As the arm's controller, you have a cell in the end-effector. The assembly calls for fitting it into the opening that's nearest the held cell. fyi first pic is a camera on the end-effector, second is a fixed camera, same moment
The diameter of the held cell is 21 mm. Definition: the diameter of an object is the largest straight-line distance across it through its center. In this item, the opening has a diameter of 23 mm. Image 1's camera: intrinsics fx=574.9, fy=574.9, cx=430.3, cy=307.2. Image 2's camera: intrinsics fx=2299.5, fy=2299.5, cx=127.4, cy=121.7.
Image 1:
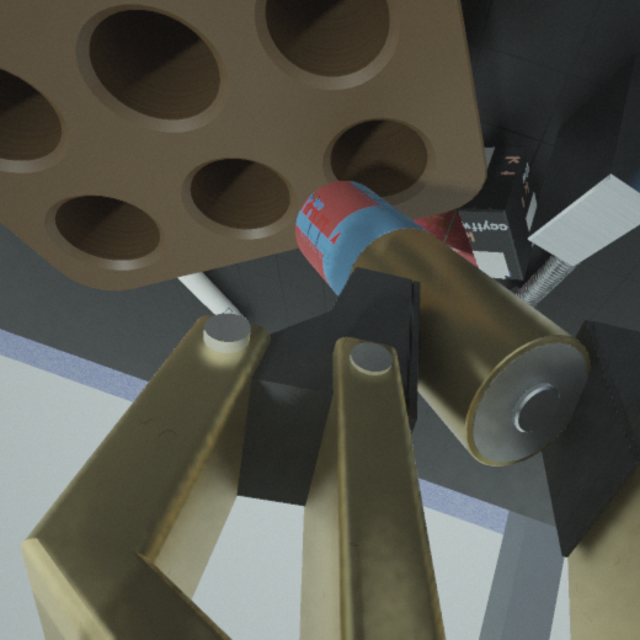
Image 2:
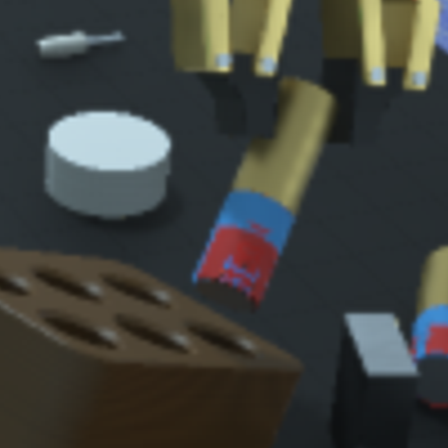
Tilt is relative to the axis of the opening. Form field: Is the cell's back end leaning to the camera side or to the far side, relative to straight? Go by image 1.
The back end leans 23° to the camera side.

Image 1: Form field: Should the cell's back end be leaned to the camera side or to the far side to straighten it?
The back end should be leaned 23° to the far side.

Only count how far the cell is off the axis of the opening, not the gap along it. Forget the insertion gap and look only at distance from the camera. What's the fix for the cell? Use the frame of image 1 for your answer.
Move it toward the camera.

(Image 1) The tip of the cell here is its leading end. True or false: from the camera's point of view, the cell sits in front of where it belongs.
False

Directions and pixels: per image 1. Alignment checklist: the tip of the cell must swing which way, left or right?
right

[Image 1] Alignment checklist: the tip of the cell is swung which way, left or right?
left

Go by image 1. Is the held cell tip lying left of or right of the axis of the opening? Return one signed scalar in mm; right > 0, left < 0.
-10.2

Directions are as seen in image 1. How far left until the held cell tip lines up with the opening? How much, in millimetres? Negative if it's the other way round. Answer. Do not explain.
-10.2
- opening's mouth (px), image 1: [380, 166]
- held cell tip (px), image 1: [340, 226]
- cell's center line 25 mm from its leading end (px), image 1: [388, 270]
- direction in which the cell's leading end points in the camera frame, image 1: [-0.48, -0.45, 0.75]
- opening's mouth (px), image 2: [222, 338]
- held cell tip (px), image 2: [224, 295]
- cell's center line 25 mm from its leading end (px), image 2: [254, 222]
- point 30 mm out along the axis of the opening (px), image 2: [259, 247]
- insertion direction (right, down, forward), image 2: [-0.36, 0.92, 0.14]
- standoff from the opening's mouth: 14.4 mm
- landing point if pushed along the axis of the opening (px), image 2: [206, 339]
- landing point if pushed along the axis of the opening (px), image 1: [338, 182]

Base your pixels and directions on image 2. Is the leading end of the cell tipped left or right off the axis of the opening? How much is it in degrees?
0 degrees

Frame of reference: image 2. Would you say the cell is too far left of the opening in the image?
Yes

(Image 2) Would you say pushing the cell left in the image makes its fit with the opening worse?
Yes
